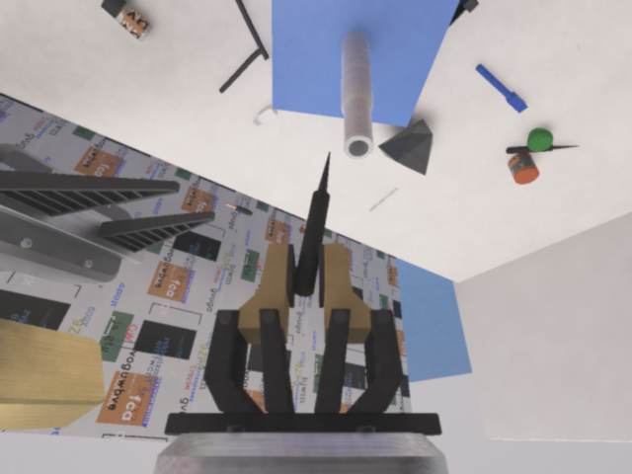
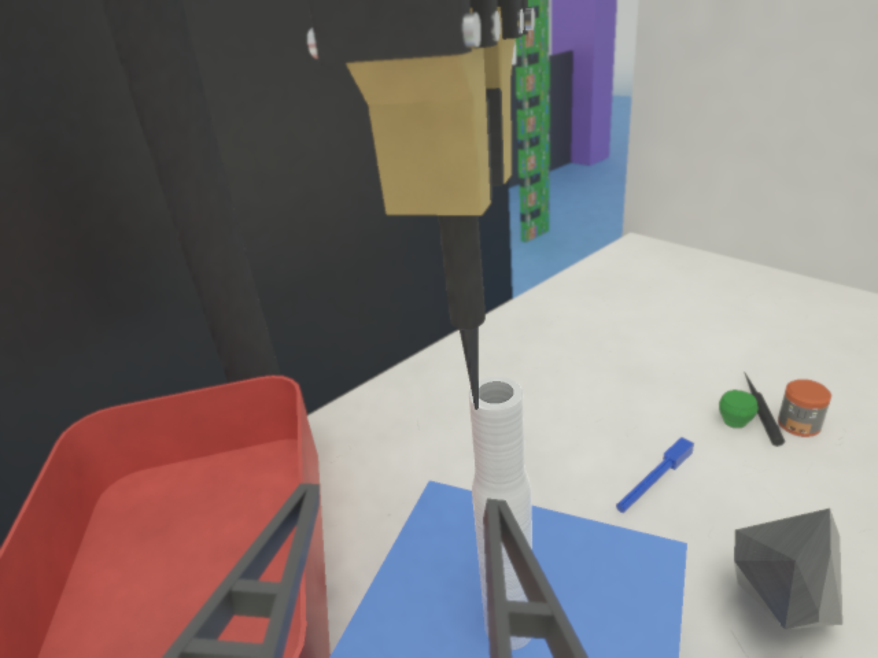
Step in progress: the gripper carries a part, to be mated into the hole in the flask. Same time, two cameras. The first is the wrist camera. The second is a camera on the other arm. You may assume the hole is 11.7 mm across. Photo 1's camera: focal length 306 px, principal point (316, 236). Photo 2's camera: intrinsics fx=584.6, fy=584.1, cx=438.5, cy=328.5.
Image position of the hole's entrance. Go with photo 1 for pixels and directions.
(358, 148)
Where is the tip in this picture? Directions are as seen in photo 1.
(329, 152)
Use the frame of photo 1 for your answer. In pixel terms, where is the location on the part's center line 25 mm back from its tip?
(323, 185)
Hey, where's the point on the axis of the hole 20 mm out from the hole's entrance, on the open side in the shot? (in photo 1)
(359, 173)
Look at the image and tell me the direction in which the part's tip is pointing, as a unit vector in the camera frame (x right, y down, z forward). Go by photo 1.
[0.15, -0.82, 0.54]
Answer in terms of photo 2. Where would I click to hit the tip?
(476, 408)
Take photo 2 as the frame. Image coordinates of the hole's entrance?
(495, 392)
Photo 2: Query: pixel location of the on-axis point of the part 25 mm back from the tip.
(470, 341)
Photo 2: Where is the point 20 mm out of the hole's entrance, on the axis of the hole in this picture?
(492, 339)
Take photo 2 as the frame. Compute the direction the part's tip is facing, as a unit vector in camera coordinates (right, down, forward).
[0.11, 0.79, 0.60]
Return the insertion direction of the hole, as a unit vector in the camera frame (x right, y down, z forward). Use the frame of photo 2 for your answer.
[0.10, 0.85, 0.52]
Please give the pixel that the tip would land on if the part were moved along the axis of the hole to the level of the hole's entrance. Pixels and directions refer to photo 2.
(478, 425)
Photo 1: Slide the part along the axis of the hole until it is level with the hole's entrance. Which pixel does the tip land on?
(330, 144)
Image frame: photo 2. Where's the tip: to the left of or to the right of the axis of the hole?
left
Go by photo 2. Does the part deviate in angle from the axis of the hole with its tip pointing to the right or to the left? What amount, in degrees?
0 deg
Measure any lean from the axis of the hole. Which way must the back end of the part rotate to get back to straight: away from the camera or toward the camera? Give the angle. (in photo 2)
Away from the camera, 6°
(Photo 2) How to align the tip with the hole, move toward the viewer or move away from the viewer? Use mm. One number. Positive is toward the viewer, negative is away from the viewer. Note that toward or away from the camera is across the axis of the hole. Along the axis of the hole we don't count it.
-15
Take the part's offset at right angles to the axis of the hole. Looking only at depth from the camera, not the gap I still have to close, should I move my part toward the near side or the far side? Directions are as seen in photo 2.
Toward the far side.
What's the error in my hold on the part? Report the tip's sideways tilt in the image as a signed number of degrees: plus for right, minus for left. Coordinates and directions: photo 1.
6°
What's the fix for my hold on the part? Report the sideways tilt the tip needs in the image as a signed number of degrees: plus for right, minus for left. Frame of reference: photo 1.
-6°
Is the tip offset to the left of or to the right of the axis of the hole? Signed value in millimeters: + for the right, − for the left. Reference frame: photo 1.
-16
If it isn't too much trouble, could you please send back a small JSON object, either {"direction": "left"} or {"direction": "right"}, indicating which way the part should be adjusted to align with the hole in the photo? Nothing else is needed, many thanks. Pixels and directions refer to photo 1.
{"direction": "right"}
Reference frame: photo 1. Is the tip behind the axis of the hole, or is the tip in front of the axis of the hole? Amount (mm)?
3 mm in front
